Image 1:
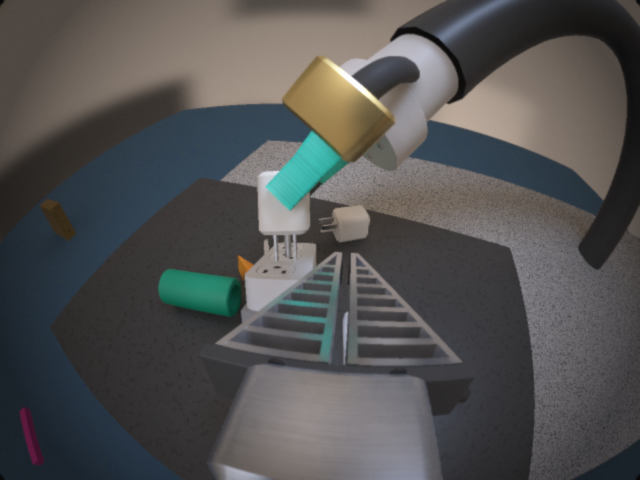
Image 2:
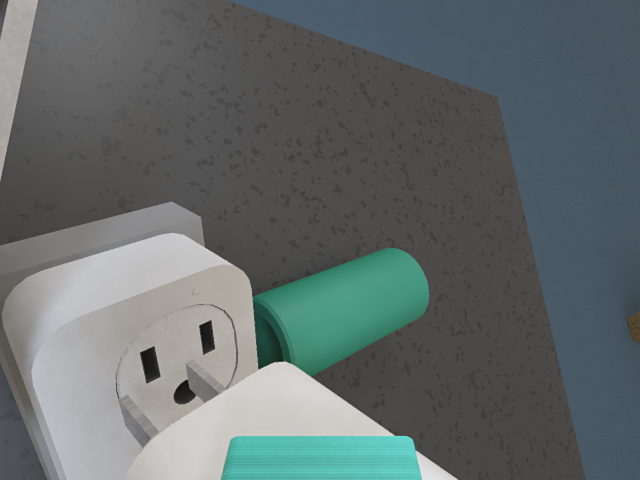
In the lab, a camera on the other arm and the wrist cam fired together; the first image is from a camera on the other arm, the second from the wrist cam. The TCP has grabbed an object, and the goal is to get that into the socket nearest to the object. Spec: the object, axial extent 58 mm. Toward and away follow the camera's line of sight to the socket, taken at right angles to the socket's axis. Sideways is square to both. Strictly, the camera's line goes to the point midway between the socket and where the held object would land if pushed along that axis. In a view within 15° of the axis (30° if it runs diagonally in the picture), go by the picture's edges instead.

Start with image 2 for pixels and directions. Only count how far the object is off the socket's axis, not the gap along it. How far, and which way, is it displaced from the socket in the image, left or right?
7.6 mm left
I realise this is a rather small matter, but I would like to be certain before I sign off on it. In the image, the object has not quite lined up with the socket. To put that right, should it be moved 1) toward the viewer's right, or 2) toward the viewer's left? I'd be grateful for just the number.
1
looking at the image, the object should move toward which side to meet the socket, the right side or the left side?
the right side
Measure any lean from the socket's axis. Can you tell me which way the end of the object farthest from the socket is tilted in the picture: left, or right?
Right
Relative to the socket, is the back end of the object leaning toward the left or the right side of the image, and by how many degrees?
Toward the right side, 2 degrees
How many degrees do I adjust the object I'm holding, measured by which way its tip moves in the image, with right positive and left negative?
2°
